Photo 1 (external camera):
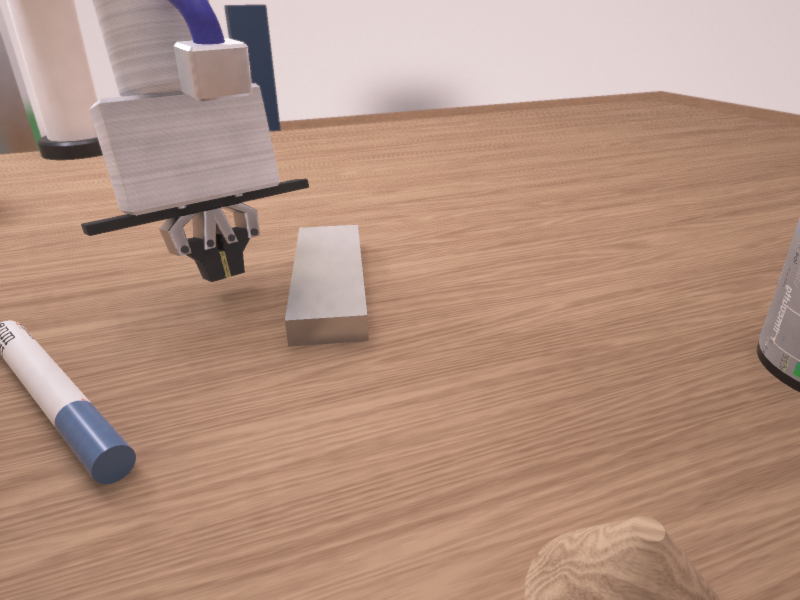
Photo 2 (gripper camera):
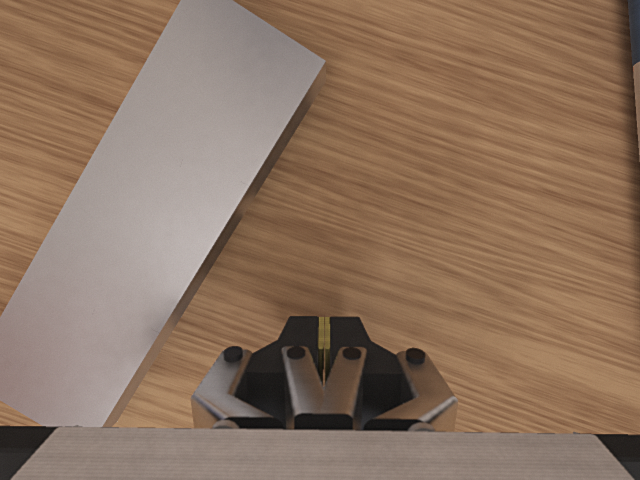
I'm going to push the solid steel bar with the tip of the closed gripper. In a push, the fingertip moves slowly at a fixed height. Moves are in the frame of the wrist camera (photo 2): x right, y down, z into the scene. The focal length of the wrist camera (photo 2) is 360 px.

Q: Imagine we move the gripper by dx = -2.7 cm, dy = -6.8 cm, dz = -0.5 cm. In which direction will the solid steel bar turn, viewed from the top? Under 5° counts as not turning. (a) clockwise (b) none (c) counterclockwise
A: c

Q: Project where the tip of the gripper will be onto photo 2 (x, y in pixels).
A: [232, 114]

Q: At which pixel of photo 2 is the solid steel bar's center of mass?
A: [151, 225]
